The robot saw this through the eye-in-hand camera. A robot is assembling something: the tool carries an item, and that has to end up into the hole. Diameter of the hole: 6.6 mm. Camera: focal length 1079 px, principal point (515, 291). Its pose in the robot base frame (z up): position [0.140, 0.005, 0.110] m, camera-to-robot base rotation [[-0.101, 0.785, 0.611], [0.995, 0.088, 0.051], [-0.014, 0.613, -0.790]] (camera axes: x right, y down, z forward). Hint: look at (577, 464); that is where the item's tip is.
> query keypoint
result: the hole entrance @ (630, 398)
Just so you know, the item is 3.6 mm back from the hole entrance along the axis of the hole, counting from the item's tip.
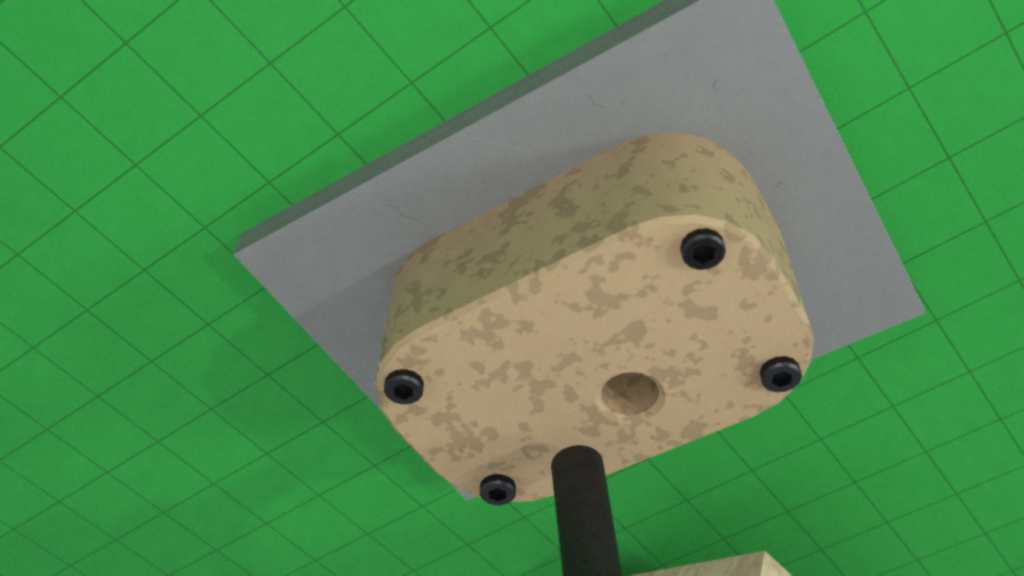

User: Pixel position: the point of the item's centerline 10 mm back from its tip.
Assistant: (586, 529)
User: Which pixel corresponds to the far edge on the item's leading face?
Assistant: (579, 484)
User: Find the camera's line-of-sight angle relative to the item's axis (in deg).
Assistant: 43
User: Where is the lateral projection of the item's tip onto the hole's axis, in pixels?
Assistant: (632, 421)
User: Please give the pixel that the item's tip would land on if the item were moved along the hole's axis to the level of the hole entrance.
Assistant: (576, 442)
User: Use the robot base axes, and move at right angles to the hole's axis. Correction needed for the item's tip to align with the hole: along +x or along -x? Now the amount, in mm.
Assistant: 7.6 mm -x
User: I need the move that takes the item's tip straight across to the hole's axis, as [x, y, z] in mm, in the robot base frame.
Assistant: [-7.6, 5.1, 0.0]
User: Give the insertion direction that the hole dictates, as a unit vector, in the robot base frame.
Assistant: [0.00, 0.00, -1.00]
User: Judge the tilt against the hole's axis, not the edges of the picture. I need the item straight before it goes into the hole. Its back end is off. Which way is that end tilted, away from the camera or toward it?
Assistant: Toward the camera.
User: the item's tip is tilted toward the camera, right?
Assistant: no
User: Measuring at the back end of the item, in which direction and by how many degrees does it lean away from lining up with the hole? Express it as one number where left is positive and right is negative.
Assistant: -4°
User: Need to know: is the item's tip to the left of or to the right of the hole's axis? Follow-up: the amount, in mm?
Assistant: 6.5 mm left
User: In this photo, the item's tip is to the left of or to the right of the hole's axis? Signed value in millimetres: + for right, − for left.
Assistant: -6.5
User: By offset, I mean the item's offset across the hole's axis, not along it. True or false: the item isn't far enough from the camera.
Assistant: False
